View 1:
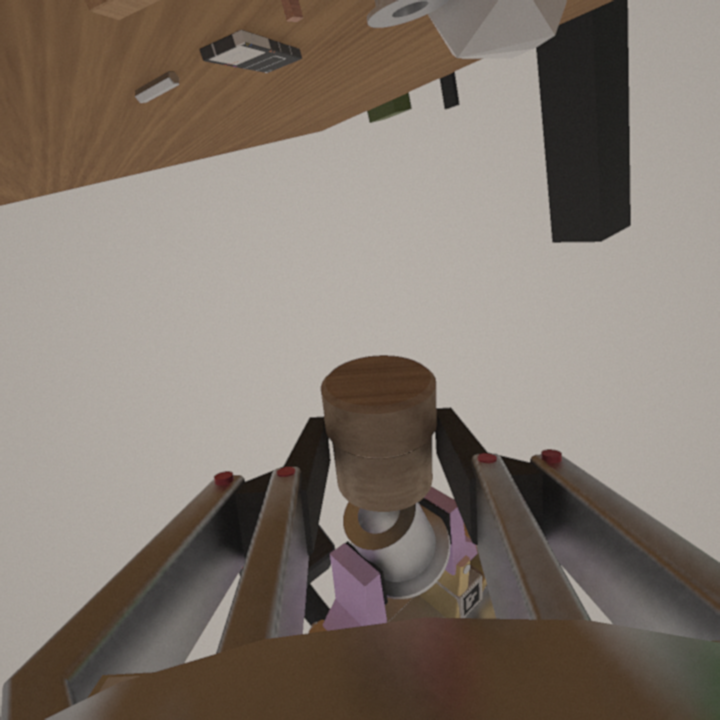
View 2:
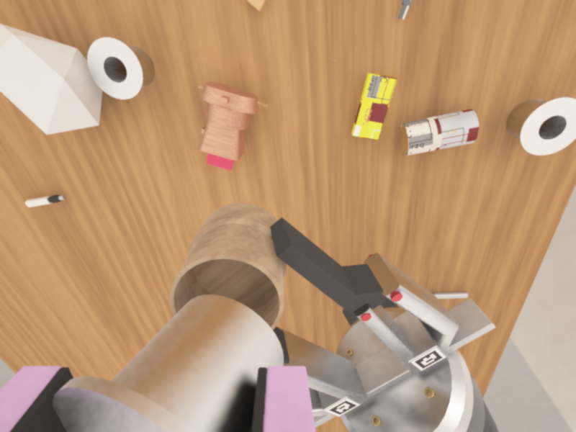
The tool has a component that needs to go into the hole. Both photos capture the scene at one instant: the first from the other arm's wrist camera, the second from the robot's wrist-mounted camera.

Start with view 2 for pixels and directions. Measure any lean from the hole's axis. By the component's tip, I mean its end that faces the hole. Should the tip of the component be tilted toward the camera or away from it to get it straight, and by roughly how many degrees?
Away from the camera, 8°
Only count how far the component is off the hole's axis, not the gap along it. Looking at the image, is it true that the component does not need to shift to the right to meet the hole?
Yes
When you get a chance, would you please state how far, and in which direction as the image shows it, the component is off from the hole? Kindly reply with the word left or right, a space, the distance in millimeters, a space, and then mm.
right 3.1 mm
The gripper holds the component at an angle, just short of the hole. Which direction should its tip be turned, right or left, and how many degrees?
Left, 20 degrees
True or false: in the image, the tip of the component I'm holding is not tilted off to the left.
True
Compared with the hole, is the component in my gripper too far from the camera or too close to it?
It's too close to the camera.
